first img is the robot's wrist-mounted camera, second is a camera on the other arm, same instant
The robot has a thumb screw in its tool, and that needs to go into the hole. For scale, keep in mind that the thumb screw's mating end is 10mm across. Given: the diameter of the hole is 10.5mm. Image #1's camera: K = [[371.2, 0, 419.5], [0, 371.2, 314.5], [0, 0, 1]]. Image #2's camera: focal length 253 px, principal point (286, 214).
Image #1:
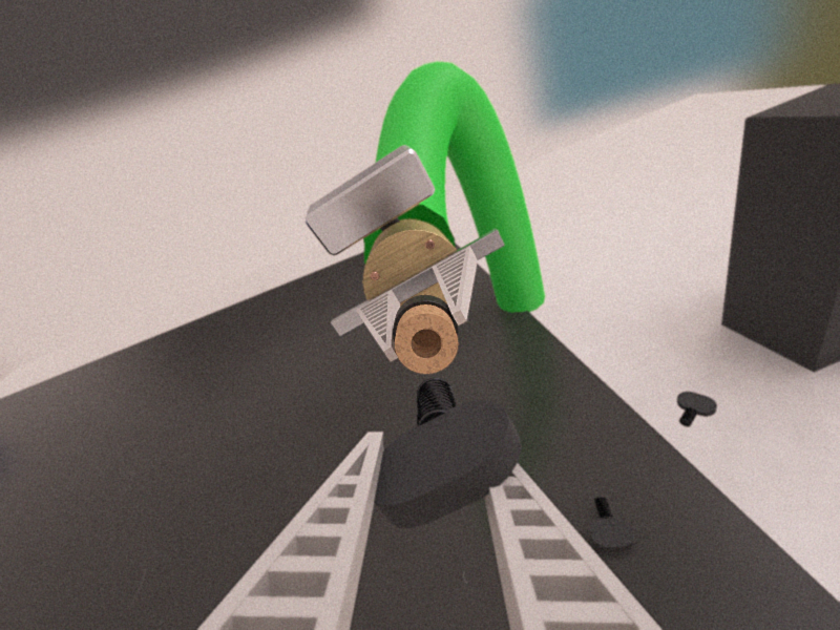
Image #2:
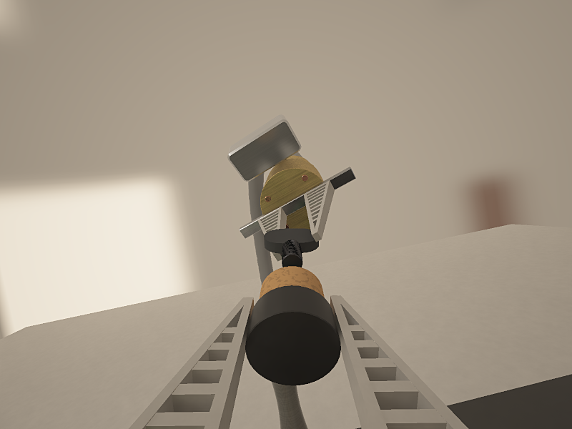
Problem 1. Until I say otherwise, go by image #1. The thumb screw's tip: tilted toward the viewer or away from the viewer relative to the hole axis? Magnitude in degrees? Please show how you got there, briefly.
Tip at (434, 393)
30 mm back along its center line: (443, 467)
If it were straight, that would be at (442, 465)
The difference has a component of 1.9 px away from the viewer
At about 4.53 px/mm, that's 1.9 / 4.53 = 0.4 mm
Its rear end leans asin(0.4 / 30) = 1° that way, so its tip points toward the viewer
So: toward, 1 deg
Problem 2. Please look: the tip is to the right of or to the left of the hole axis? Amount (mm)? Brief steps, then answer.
Tip at (434, 393), hole at (426, 344)
Gap along the axis ≈ 28.6 mm
Pushed straight in, it lands at (431, 355)
Its miss has a component of 3.5 px to the right
Scale that way ≈ 2.93 px/mm
Offset = 3.5 / 2.93 = 1.2 mm
So: right, 1.2 mm
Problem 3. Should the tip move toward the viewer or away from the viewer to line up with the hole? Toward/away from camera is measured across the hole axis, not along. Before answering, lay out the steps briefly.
Image #1: tip at (434, 393), hole at (426, 344)
Image #2: tip at (292, 263), hole at (291, 293)
Let g be the gap along the axis, d the offset away from image #1's camera, and s the offset to the right in image #1
s ≈ 1.2 mm
In image #1 it looks 13.3 mm out along the axis: 0.33 g + 0.94 d - 0.01 s = 13.3
In image #2 it looks 13.2 mm out along the axis: 0.58 g - 0.74 d - 0.33 s = 13.2
Solving: g = 28.7 mm, d = 4.1 mm
So: toward
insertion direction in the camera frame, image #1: [-0.01, -0.25, 0.97]
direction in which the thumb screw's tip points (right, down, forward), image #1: [-0.01, -0.27, 0.96]
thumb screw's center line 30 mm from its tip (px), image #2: (291, 238)
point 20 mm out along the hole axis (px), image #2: (291, 264)
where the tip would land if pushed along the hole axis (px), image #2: (293, 304)
